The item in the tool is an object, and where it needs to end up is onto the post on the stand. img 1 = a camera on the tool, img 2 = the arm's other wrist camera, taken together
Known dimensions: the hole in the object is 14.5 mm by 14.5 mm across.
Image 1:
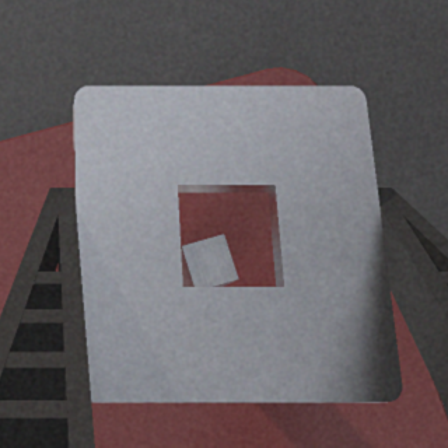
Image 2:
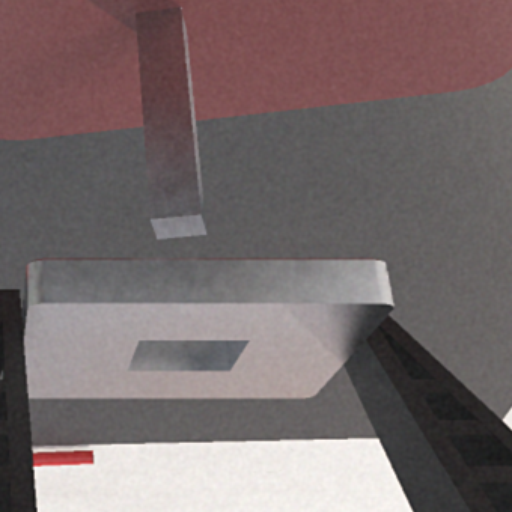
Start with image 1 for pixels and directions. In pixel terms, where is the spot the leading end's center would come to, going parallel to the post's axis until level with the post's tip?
(210, 250)
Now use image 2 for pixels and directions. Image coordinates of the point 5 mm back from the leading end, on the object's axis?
(185, 351)
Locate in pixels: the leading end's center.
(182, 314)
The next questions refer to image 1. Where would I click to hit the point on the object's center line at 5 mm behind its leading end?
(229, 235)
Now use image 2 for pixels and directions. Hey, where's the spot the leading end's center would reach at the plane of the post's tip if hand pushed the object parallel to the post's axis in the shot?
(175, 232)
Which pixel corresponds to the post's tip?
(178, 227)
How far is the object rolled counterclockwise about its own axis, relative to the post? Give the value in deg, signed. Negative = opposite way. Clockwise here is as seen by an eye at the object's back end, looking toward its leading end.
-15
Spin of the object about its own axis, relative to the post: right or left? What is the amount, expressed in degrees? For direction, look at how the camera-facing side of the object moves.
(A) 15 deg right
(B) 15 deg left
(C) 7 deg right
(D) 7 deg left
A
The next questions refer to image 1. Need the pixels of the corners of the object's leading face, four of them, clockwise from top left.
(72, 95), (354, 95), (392, 403), (77, 403)
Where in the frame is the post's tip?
(210, 262)
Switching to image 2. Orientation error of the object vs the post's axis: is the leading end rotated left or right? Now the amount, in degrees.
left, 1 deg
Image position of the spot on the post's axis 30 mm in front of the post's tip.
(197, 444)
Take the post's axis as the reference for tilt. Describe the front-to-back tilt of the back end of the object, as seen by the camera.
Leaning away from the camera
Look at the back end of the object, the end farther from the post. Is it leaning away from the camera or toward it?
Away
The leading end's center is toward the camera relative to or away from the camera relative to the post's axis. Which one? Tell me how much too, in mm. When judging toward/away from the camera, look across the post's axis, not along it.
away, 1.8 mm
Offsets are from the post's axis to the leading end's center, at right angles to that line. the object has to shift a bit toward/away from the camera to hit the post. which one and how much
toward, 1.8 mm
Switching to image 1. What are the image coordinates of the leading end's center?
(223, 241)
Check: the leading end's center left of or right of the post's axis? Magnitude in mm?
right, 0.2 mm
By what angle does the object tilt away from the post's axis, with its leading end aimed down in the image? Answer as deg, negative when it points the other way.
+2
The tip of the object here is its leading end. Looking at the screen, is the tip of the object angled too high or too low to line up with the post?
Too low
